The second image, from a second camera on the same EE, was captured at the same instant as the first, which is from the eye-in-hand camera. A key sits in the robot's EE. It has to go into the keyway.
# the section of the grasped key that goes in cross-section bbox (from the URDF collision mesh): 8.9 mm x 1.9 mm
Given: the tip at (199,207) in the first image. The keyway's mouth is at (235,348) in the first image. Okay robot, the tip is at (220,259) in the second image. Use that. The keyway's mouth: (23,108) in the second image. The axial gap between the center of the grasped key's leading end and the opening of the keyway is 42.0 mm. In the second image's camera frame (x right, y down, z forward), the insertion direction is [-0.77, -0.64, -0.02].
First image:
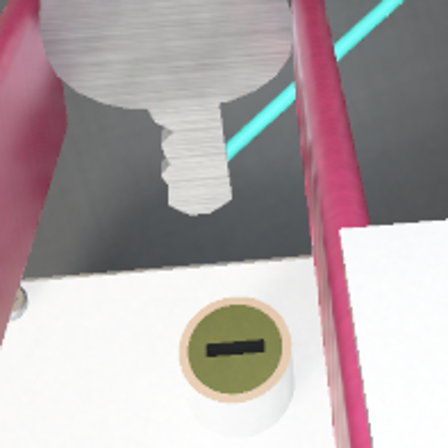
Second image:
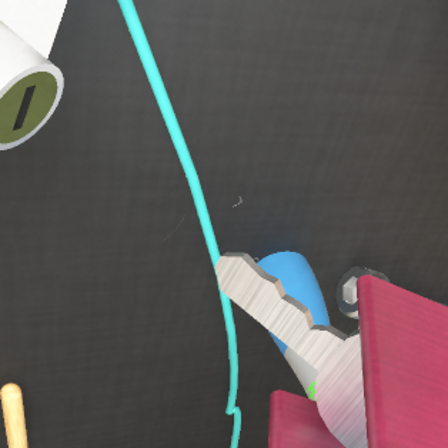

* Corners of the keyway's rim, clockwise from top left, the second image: (26,87), (36,84), (21,127), (12,130)
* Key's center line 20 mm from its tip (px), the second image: (312,335)
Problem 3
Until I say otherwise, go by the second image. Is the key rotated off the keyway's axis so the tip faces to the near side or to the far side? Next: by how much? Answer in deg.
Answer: 0°
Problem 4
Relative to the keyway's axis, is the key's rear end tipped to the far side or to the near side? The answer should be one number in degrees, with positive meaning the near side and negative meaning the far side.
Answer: 0
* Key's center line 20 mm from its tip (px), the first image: (184,120)
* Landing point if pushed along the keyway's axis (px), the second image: (27,98)
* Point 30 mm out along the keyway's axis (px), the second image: (161,222)
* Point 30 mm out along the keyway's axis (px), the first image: (221,252)
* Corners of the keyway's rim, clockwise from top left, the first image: (205,344), (264,339), (264,352), (205,357)
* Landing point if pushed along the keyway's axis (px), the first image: (222,349)
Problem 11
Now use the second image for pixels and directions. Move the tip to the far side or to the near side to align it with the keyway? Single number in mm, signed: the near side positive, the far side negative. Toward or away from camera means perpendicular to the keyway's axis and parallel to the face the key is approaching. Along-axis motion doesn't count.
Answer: -1
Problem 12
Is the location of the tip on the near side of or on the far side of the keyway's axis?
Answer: Near side
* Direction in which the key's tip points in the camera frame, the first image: [0.00, 0.68, 0.74]
